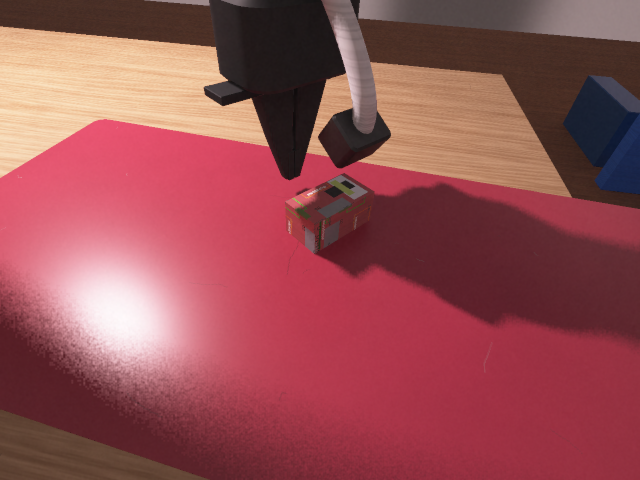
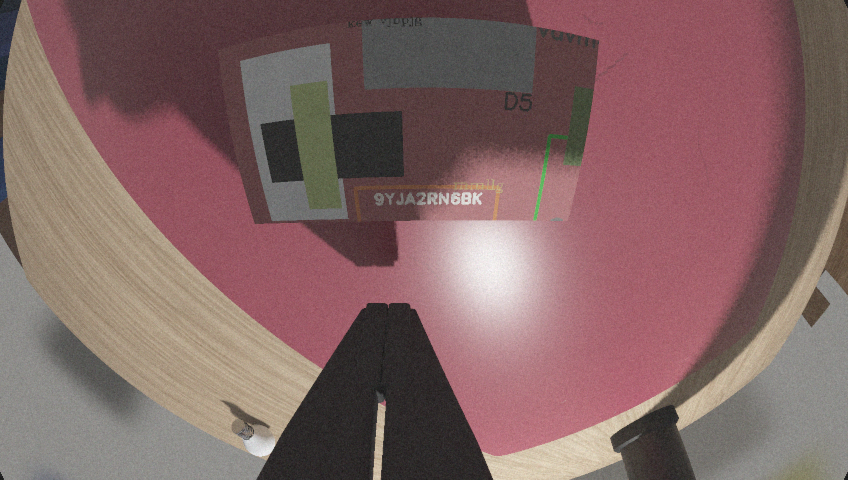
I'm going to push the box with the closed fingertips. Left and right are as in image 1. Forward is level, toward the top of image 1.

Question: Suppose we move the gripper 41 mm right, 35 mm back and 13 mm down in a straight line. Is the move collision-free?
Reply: No
